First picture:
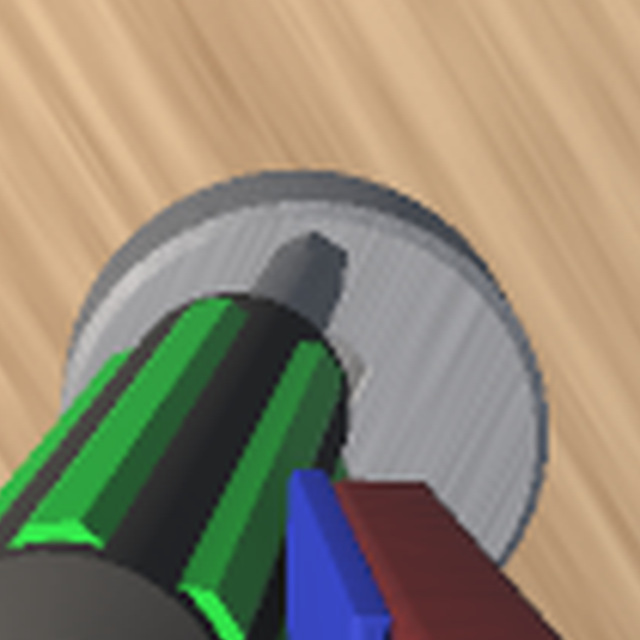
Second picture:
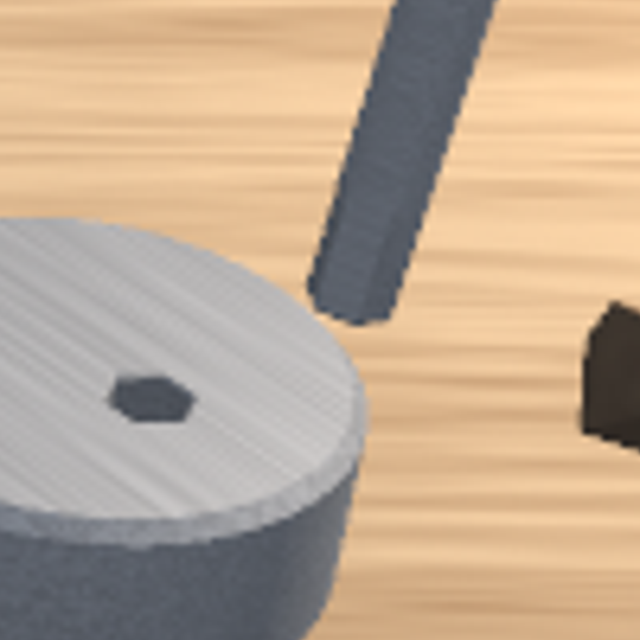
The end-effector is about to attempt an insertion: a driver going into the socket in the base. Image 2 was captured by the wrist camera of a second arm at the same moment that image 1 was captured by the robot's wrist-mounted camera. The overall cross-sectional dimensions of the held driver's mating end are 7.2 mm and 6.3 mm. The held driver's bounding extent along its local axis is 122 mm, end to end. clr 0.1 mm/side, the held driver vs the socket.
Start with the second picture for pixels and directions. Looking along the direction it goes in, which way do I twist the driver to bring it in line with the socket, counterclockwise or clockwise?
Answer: Twist it 22° clockwise.

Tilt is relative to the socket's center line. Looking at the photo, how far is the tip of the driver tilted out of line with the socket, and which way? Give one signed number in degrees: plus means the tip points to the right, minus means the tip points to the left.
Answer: -6°

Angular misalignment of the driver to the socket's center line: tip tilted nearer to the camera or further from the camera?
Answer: nearer

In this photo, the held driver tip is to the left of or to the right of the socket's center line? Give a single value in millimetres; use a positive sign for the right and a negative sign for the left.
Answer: 14.0

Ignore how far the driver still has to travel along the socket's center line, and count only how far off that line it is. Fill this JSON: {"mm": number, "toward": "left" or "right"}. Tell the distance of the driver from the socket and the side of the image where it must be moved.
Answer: {"mm": 14.0, "toward": "left"}

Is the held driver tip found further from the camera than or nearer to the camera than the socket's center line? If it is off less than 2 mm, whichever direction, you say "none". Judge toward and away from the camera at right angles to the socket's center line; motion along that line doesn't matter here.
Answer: none

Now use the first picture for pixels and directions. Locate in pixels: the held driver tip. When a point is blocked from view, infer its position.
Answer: (311, 267)

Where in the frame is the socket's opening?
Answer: (328, 373)

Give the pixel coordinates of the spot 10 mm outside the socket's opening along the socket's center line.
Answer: (335, 403)

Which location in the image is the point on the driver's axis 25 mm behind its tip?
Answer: (282, 320)

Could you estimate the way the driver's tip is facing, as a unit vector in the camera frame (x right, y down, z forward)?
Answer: [0.22, -0.18, 0.96]

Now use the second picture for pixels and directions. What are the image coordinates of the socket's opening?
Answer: (149, 397)

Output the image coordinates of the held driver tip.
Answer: (346, 308)

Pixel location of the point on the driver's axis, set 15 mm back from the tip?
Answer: (401, 137)

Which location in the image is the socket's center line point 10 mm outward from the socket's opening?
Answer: (167, 295)

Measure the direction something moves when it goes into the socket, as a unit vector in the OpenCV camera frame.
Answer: [-0.05, 0.83, 0.56]

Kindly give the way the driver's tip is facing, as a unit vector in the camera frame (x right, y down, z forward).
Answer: [-0.18, 0.87, 0.46]

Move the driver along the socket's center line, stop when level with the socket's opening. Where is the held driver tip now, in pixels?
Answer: (319, 435)

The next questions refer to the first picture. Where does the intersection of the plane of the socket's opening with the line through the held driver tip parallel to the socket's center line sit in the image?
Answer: (304, 237)

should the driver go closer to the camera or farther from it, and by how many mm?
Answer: farther from the camera, 14.0 mm

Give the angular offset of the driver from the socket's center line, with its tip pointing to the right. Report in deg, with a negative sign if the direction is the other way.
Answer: 8

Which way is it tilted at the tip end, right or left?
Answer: right
